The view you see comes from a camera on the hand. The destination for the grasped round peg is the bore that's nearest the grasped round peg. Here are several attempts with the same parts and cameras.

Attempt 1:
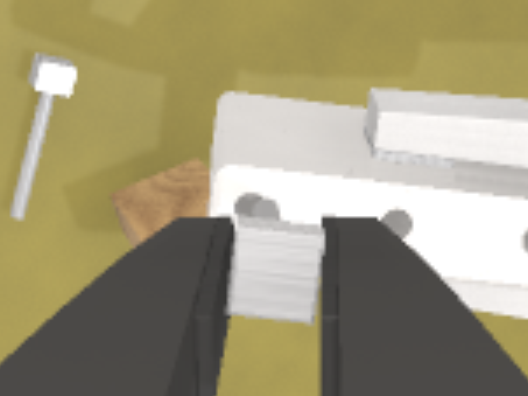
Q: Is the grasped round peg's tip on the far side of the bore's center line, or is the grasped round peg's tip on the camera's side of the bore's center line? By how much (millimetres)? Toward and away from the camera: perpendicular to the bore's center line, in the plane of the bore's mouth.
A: 0.1 mm to the camera's side
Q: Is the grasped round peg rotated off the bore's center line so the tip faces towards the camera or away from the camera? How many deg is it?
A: 10° away
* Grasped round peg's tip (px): (265, 211)

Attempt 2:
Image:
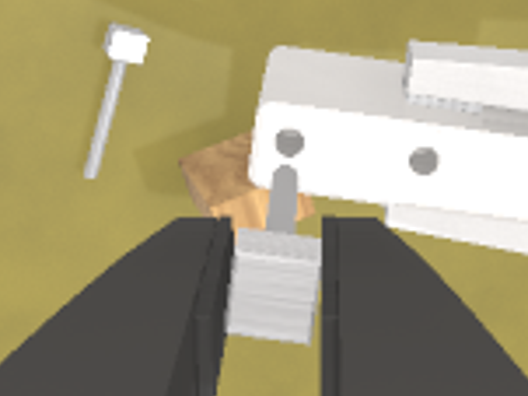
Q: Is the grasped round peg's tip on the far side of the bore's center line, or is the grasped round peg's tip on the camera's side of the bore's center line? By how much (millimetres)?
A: 0.0 mm
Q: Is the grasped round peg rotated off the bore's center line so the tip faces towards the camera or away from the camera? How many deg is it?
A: 0°
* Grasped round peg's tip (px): (285, 177)

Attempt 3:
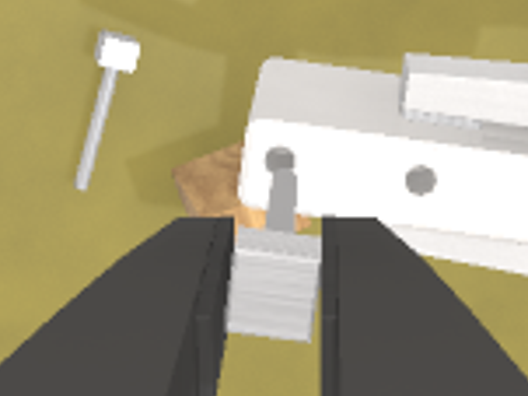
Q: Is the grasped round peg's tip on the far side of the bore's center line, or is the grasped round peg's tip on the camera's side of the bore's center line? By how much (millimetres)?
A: 0.2 mm to the camera's side
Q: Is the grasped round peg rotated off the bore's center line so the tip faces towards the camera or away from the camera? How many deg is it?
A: 1° away
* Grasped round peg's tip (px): (284, 181)

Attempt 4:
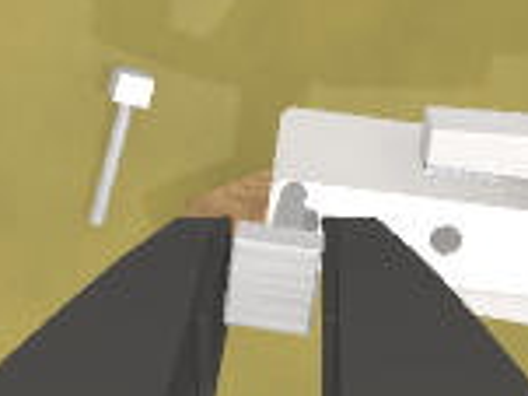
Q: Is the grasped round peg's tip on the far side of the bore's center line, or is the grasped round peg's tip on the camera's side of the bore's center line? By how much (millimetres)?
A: 8.0 mm to the camera's side
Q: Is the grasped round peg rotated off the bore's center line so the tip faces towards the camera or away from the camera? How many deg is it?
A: 5° away
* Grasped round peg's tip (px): (293, 194)

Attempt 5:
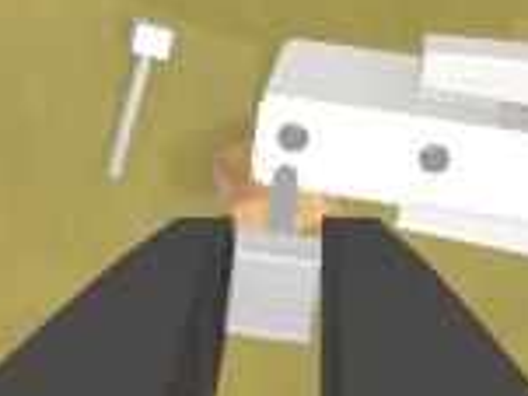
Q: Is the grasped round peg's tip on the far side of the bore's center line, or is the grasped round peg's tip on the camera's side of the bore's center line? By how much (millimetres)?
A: 3.5 mm to the far side
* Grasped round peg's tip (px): (285, 177)

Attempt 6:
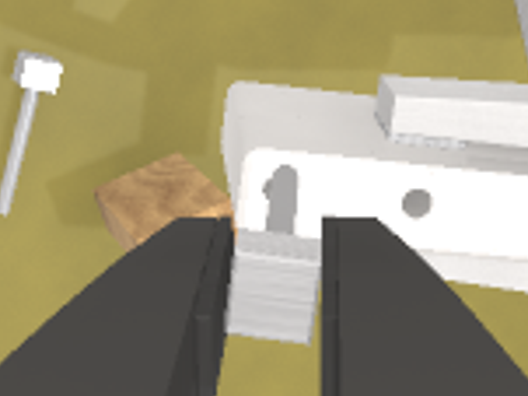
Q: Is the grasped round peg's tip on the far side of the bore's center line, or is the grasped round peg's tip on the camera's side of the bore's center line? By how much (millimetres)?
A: 5.3 mm to the camera's side
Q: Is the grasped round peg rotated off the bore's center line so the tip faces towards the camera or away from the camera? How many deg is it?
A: 2° away
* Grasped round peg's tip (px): (285, 177)
